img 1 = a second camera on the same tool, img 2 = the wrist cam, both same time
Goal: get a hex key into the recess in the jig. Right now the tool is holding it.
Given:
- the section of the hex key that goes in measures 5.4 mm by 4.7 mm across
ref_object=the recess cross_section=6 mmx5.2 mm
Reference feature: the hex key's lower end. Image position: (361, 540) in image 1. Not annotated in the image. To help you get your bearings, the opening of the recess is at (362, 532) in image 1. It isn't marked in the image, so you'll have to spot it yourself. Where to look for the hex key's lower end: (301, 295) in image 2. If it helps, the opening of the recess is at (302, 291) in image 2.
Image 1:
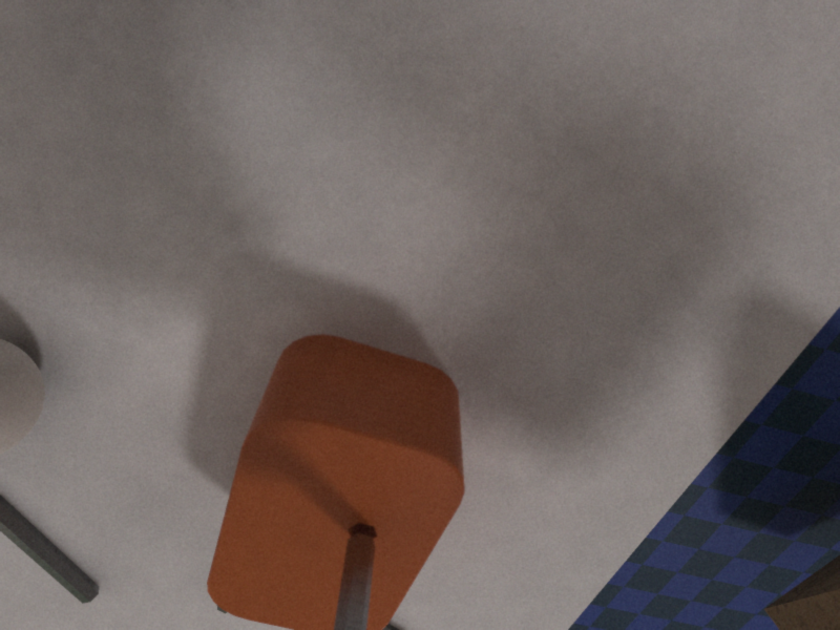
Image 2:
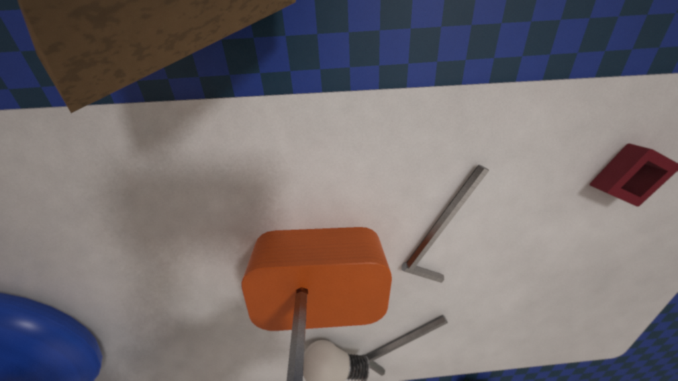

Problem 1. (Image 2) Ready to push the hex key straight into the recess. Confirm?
Yes. It's lined up and straight, so slide it straight in.
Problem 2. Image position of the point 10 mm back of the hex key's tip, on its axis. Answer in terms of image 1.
(355, 591)
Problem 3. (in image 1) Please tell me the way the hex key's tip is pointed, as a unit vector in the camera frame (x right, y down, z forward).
[0.02, -0.52, 0.85]
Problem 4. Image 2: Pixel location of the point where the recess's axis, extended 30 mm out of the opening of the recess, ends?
(295, 369)
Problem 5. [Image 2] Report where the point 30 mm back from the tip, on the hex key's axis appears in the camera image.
(295, 376)
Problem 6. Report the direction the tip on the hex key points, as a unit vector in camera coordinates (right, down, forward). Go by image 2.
[-0.07, -0.46, 0.88]
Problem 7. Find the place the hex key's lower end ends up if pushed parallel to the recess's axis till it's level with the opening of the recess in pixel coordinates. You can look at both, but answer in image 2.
(301, 291)
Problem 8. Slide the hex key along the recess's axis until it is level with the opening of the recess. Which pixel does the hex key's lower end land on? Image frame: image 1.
(362, 532)
